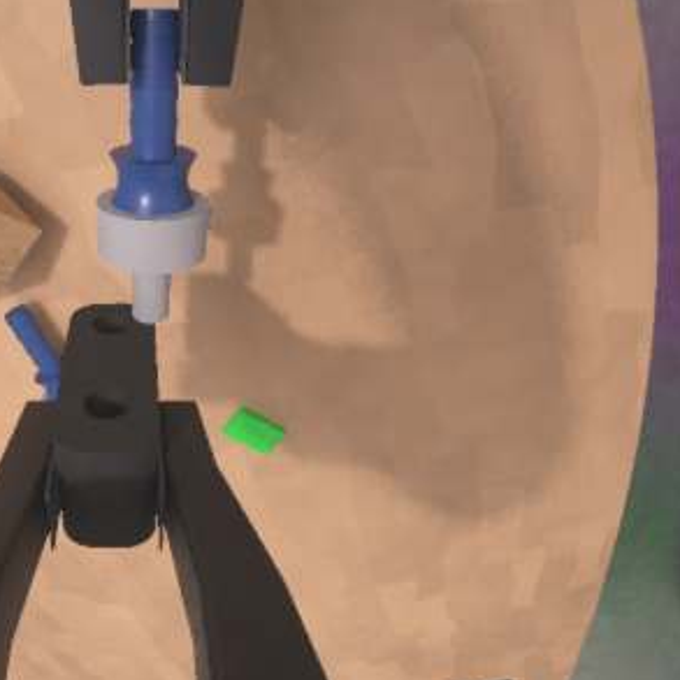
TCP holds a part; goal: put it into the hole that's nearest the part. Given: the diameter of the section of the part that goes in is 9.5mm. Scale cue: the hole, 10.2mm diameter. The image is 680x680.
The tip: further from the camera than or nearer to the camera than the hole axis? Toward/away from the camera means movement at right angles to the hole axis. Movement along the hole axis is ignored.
Further
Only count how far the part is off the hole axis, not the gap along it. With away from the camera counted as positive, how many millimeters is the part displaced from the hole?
4.0 mm
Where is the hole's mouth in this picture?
[111, 324]
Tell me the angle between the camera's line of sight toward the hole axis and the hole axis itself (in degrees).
59.4
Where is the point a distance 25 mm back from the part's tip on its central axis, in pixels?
[152, 225]
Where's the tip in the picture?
[150, 314]
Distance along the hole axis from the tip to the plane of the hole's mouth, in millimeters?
0.5 mm
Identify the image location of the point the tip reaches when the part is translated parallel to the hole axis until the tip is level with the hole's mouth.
[150, 316]
